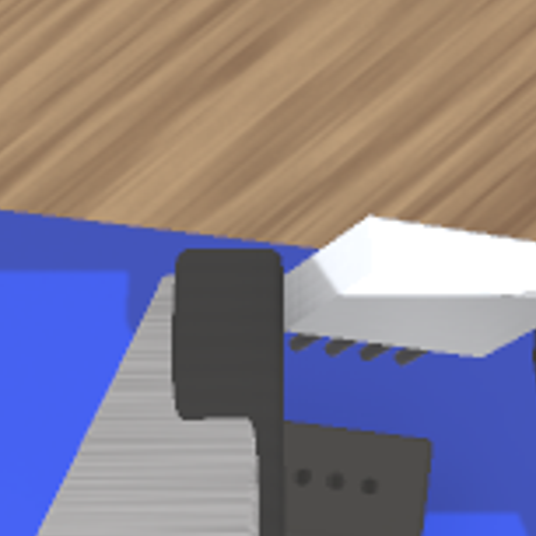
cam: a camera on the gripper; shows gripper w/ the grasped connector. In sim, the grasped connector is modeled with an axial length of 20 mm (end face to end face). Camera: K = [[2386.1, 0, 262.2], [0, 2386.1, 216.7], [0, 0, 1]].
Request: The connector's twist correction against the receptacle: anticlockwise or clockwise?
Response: The twist correction is clockwise.

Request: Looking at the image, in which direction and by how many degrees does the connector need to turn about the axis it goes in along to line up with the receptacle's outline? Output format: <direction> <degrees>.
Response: clockwise 8.8

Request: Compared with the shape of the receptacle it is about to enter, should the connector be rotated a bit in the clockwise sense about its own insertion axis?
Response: Yes

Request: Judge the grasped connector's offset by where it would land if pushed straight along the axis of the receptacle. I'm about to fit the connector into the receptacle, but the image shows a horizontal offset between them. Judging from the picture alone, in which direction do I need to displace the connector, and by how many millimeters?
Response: Left, 2.1 mm.

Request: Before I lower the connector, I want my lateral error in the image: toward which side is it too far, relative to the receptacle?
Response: The right.

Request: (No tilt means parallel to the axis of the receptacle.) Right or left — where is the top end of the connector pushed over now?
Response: It is pushed over to the right.

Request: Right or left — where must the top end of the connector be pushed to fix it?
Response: It must be pushed to the left.

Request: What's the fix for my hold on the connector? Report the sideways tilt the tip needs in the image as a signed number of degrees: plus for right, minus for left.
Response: 25.3°

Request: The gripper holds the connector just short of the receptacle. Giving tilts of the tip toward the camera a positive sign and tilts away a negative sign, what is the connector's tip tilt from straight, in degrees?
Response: -3.8°
